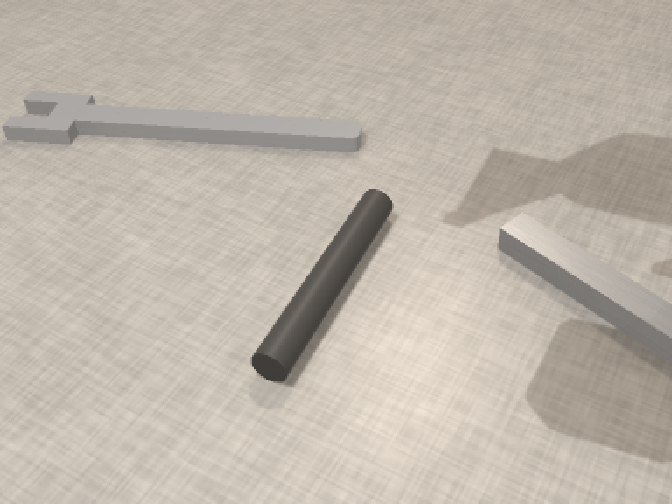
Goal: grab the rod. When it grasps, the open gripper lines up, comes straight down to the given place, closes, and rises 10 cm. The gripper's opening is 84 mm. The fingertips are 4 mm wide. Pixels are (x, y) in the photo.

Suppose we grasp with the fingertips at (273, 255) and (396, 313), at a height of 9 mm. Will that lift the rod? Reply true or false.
true
